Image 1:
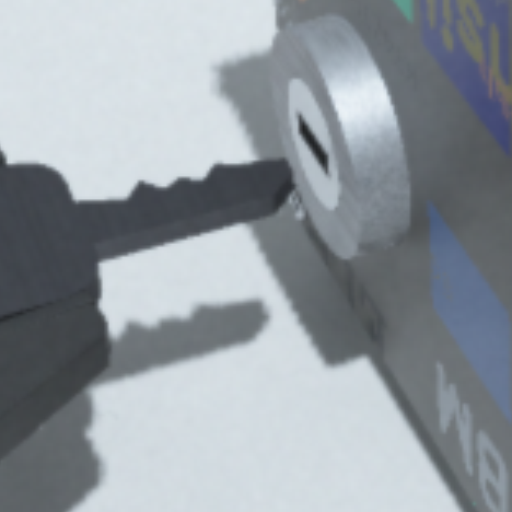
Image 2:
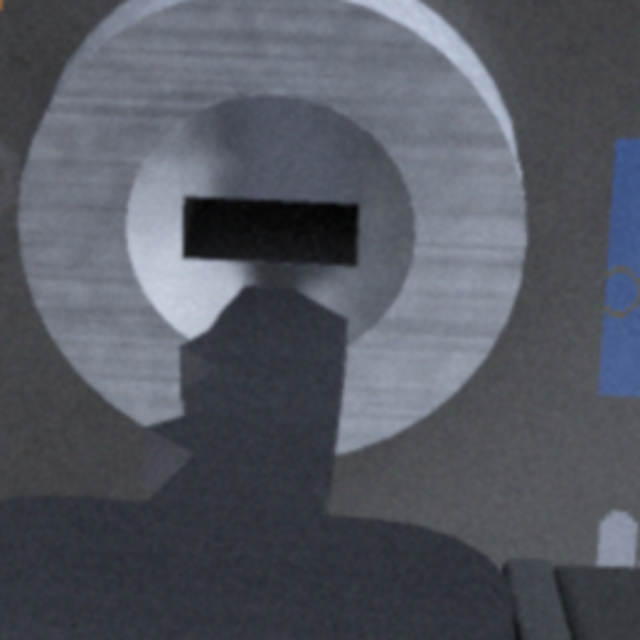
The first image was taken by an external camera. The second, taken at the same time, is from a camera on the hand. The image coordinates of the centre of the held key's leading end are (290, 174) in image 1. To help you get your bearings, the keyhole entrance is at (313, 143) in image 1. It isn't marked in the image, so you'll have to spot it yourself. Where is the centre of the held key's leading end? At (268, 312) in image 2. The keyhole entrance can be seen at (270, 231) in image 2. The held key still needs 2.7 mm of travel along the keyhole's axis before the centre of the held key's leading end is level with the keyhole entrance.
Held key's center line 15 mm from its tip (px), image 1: (146, 213)
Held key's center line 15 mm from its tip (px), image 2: (235, 467)
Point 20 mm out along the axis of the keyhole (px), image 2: (246, 432)
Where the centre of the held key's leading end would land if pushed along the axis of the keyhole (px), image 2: (271, 288)
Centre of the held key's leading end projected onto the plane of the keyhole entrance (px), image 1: (315, 166)
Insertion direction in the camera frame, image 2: [0.07, -0.26, 0.96]
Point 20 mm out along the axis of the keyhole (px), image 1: (122, 201)
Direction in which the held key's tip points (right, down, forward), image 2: [0.11, -0.26, 0.96]
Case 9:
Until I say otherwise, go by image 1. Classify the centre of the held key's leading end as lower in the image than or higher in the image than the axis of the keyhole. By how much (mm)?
2 mm lower
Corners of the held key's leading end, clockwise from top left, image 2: (244, 285), (293, 288), (292, 338), (243, 335)
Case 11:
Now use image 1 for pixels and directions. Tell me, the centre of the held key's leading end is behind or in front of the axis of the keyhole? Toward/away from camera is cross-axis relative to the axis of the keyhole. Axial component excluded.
Behind
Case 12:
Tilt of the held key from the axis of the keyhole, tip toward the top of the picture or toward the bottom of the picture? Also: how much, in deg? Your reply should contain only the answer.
2° down
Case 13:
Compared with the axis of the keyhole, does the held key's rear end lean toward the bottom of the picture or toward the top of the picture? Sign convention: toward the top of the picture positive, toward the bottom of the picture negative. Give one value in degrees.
+2
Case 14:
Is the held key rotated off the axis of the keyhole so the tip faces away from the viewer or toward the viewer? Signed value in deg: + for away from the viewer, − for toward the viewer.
-1
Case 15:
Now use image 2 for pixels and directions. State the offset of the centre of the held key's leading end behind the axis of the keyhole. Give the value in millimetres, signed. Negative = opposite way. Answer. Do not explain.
+3
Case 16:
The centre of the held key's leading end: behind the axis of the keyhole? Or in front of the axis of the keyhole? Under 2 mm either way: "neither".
Behind
